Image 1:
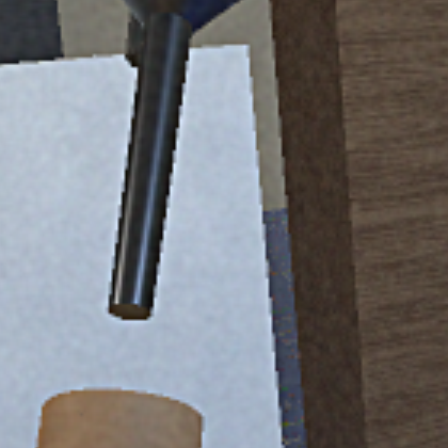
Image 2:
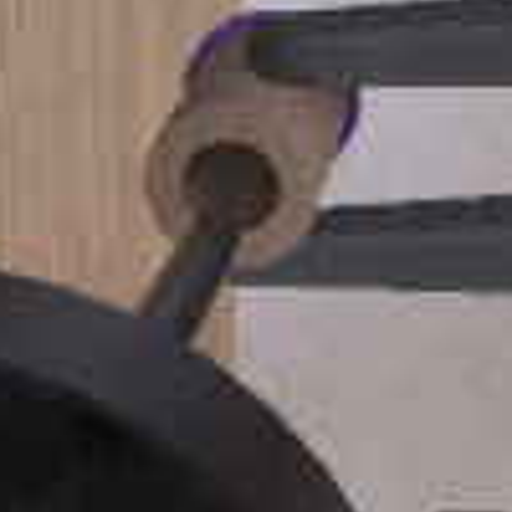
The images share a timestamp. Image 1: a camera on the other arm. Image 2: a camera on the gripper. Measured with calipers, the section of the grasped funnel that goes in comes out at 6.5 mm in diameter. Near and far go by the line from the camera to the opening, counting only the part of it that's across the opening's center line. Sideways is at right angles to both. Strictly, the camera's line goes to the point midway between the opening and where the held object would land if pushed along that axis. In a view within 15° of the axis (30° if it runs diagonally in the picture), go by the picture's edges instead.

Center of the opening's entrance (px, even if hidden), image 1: [124, 411]
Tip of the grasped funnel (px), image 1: [129, 312]
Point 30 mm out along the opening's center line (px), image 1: [152, 179]
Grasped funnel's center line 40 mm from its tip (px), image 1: [166, 38]
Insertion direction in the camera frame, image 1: [-0.03, 0.91, -0.42]
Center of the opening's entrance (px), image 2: [230, 187]
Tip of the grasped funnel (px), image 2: [214, 237]
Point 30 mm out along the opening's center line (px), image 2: [176, 305]
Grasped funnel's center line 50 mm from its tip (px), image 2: [72, 487]
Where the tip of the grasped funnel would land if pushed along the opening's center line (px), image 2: [233, 194]
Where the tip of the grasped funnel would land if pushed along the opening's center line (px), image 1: [117, 410]
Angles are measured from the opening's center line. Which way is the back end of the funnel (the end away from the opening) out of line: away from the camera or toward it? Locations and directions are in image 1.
Away from the camera
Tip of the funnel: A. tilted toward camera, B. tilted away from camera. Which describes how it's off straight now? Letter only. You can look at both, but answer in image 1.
A
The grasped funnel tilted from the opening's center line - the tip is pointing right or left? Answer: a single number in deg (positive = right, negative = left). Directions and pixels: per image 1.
-1
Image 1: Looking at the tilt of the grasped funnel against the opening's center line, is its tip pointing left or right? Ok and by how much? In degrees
Left, 1 degree
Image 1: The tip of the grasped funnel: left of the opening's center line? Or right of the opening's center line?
Left
